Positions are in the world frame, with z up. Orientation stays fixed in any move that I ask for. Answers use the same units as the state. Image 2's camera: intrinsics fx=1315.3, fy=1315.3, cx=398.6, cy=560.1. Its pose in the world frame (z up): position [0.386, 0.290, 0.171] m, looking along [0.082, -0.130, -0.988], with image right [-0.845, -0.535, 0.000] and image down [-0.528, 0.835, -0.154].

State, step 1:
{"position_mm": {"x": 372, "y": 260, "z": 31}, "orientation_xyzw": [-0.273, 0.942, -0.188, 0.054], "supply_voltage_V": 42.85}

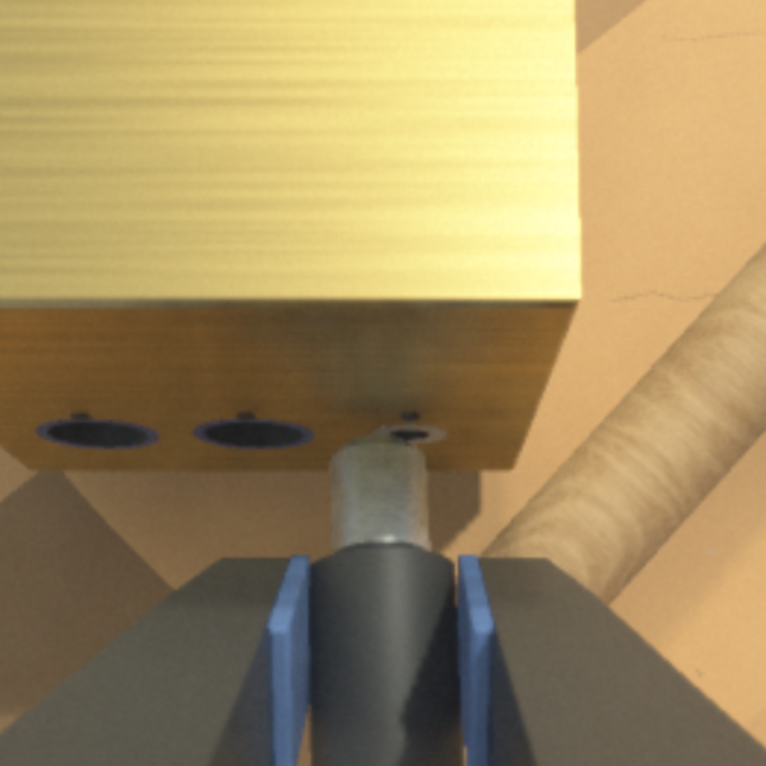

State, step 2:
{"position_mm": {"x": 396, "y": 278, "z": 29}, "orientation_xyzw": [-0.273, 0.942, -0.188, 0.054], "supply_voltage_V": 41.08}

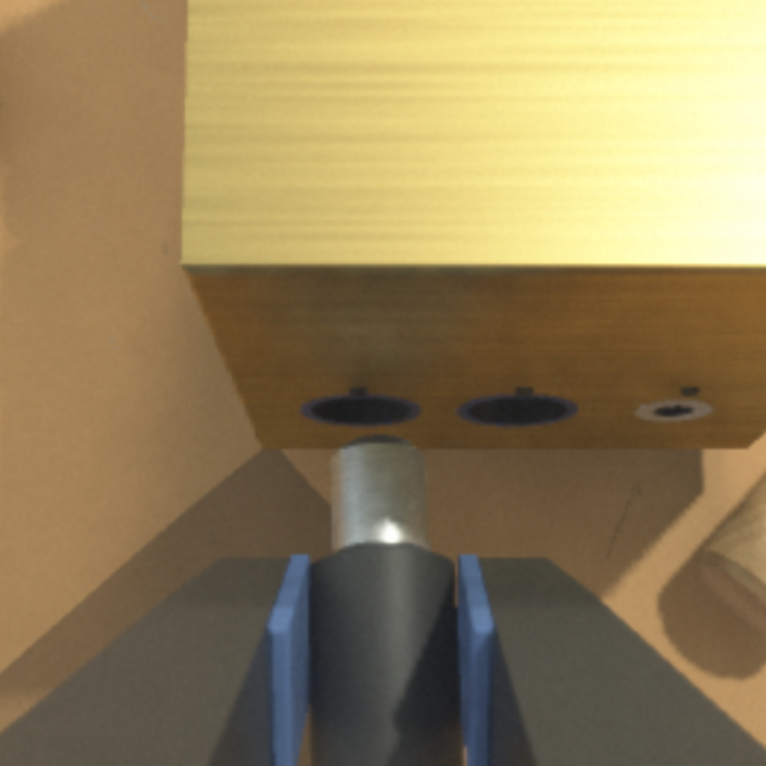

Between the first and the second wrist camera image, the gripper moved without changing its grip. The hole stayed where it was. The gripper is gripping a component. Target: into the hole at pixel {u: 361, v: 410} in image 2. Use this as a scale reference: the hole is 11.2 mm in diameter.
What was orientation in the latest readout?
[-0.273, 0.942, -0.188, 0.054]
